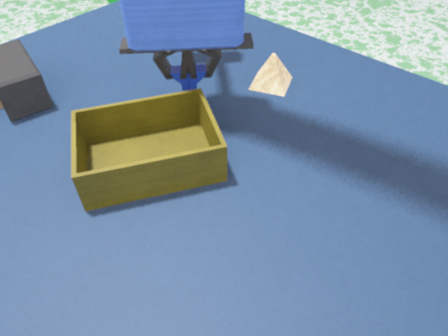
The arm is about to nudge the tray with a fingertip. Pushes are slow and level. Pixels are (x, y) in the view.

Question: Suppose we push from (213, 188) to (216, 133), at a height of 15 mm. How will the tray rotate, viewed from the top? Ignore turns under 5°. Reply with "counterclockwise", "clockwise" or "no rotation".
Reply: counterclockwise
